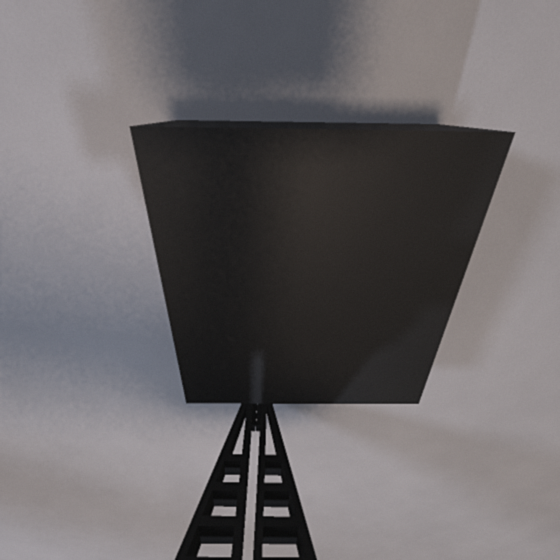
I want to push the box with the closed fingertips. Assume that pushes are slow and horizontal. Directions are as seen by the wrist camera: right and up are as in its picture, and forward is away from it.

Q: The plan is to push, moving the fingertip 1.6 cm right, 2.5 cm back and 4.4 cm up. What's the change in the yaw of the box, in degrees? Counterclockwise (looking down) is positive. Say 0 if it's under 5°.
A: 0

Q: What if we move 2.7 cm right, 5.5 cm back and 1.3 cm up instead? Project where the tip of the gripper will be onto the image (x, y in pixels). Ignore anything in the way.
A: [339, 430]

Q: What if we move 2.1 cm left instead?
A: [212, 399]
